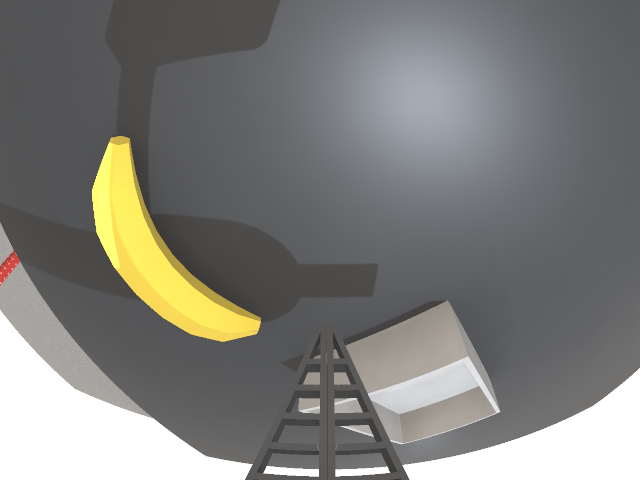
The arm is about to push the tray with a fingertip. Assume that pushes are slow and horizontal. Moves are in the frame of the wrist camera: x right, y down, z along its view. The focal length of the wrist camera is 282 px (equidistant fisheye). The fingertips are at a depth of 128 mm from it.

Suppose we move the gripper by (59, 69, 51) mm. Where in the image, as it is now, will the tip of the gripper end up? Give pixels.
(404, 393)

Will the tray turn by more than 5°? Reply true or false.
false

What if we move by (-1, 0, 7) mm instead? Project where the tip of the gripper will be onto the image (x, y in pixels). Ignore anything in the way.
(324, 325)

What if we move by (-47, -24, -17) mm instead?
(214, 284)

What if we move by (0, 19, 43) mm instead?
(324, 336)

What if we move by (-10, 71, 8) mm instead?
(307, 435)
